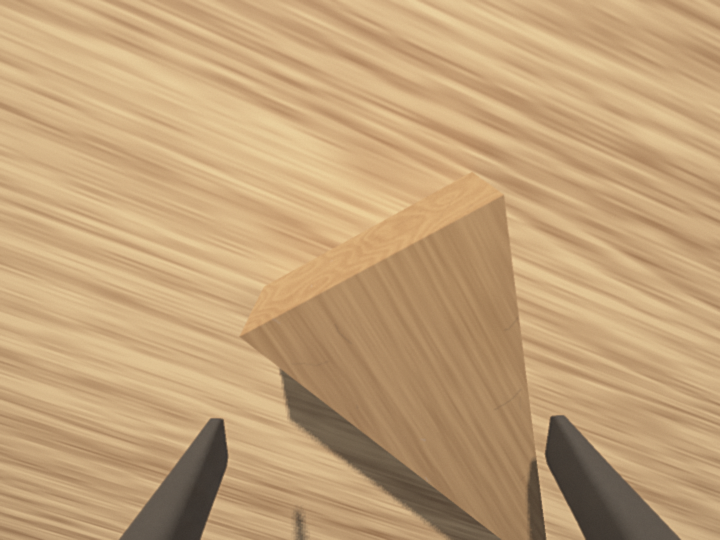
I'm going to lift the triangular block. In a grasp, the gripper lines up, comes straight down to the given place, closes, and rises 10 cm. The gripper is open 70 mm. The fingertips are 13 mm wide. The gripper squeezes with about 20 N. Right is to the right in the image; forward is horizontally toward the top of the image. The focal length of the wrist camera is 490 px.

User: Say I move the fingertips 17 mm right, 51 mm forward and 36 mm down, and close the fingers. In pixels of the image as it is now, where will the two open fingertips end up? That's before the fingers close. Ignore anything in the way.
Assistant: (311, 177) and (590, 174)

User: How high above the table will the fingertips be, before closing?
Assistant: 13 mm

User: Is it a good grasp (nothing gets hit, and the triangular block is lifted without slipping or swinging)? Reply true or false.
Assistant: false

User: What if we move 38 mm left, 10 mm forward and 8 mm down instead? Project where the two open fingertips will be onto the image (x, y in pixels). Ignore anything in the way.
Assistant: (63, 379) and (371, 376)

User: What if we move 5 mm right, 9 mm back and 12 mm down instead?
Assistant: (263, 436) and (546, 433)

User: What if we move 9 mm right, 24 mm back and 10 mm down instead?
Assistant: (278, 491) and (555, 489)

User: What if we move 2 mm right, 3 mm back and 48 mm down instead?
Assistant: (274, 344) and (498, 342)

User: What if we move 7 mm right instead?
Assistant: (258, 438) and (579, 436)
